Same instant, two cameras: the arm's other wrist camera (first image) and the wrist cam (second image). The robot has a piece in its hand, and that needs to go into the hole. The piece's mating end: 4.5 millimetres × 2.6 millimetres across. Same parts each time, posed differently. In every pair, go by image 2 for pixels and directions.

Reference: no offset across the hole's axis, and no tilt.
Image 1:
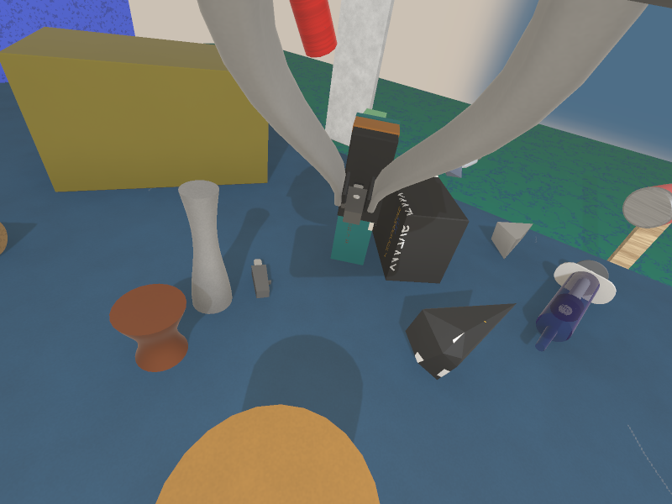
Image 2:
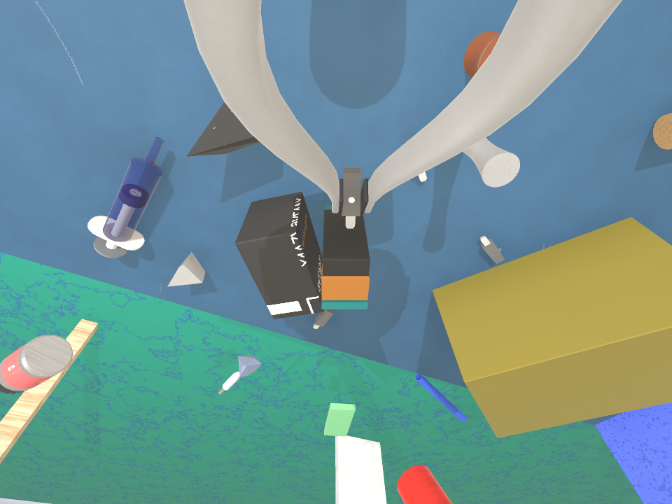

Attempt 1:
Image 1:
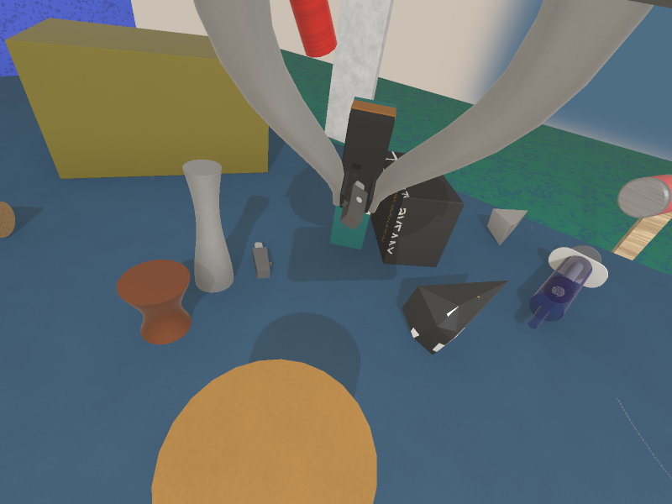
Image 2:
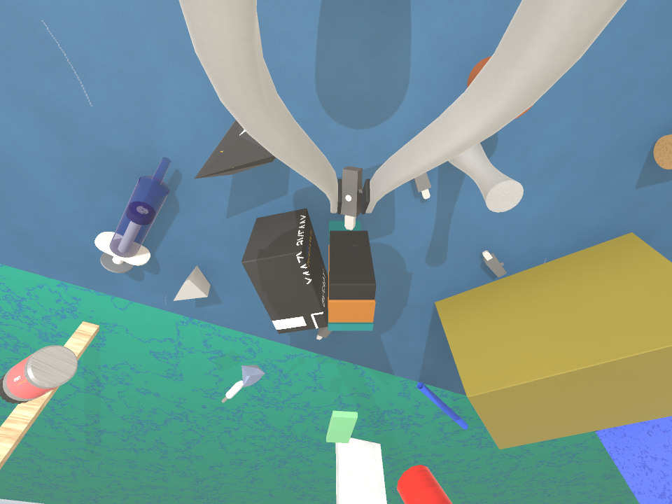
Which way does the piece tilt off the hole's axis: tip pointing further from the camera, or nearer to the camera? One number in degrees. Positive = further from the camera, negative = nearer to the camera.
-7
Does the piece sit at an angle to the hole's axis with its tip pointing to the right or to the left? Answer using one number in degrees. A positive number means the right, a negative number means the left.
0
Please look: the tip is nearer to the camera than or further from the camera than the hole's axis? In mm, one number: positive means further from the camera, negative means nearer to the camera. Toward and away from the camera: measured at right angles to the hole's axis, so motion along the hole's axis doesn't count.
3.0
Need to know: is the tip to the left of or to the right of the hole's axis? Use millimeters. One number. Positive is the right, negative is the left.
-3.4
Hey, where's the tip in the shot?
(349, 228)
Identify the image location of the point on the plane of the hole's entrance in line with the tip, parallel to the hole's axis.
(349, 247)
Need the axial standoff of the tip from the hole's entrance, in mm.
11.2

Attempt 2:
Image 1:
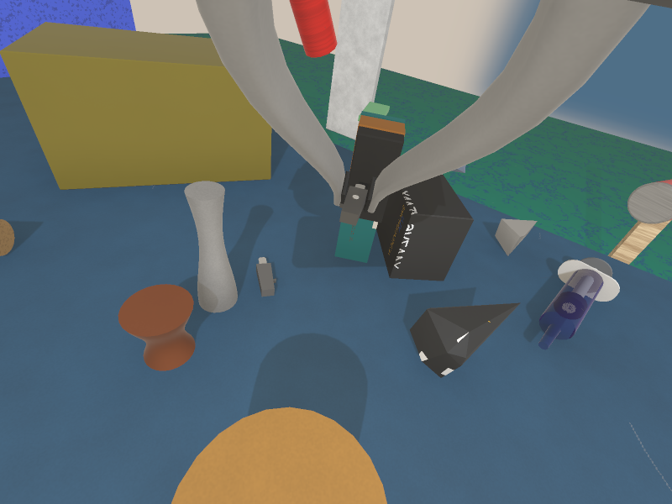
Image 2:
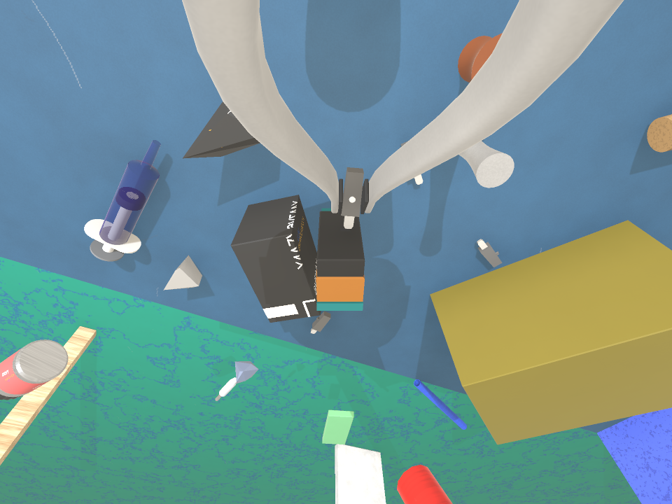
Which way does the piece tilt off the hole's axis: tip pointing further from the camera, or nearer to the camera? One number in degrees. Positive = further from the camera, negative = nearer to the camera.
-1
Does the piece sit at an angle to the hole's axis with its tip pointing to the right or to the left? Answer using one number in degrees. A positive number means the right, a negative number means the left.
-4
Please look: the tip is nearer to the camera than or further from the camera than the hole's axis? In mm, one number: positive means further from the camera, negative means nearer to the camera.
0.1
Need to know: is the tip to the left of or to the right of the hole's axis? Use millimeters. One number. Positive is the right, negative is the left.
1.3
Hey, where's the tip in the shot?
(347, 227)
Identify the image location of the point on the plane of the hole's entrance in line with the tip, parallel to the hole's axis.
(347, 229)
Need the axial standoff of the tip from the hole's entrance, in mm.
1.1

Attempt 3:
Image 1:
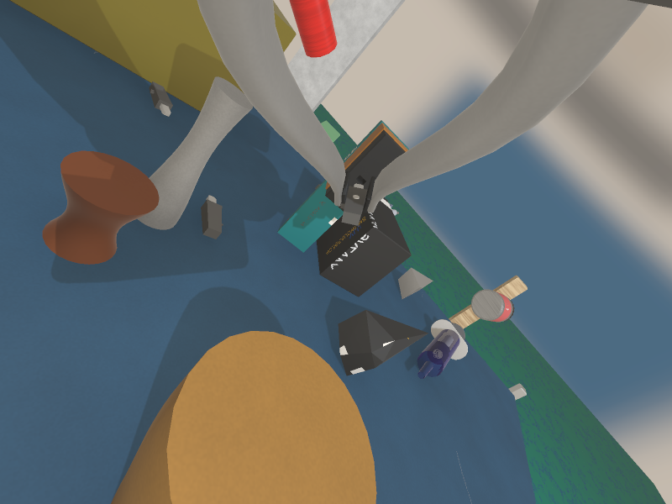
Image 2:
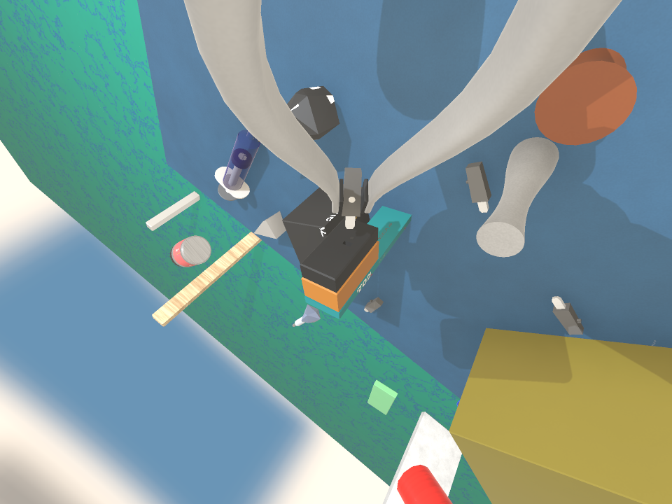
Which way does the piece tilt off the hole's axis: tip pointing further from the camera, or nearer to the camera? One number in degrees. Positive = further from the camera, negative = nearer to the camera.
-8
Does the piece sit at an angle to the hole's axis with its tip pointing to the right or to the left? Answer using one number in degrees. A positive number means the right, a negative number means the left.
-5
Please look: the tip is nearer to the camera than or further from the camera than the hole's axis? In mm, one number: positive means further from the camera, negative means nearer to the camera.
-0.9
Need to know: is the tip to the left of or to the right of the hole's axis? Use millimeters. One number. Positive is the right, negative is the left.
1.4
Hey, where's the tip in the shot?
(349, 227)
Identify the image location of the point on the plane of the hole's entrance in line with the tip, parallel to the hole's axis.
(350, 244)
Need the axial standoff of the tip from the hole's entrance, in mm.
11.1

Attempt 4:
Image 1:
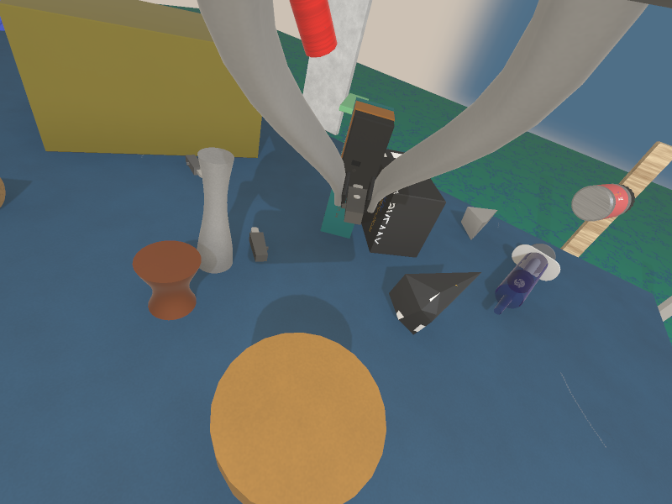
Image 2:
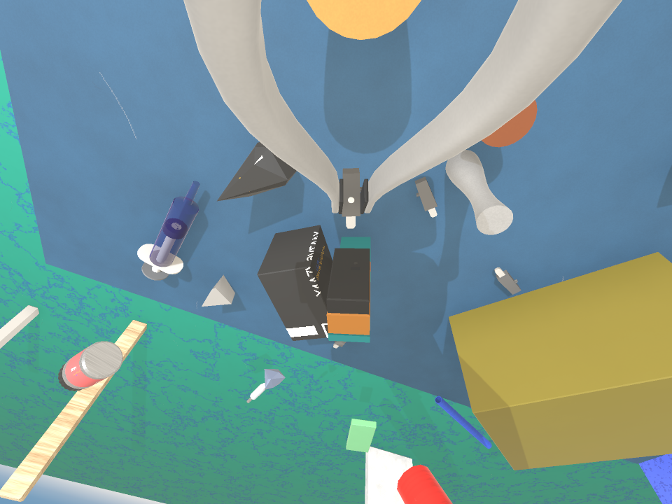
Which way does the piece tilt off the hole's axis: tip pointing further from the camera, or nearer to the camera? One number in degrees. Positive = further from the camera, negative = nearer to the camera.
2
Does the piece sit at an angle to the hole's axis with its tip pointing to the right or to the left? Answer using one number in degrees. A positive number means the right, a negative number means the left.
-2
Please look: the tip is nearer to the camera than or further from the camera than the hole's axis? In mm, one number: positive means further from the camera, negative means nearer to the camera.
-0.6
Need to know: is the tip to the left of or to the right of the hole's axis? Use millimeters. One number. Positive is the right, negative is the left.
-2.1
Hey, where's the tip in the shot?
(350, 227)
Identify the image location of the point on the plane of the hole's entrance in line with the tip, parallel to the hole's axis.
(351, 269)
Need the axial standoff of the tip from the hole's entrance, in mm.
26.5
